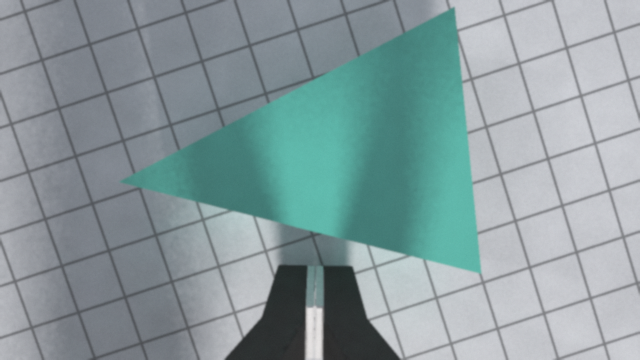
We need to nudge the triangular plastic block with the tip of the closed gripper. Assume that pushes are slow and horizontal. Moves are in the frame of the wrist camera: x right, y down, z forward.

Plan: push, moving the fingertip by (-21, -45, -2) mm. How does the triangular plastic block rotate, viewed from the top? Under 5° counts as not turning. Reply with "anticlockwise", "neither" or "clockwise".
clockwise

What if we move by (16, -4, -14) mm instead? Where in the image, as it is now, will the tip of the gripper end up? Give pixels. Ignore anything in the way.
(372, 290)
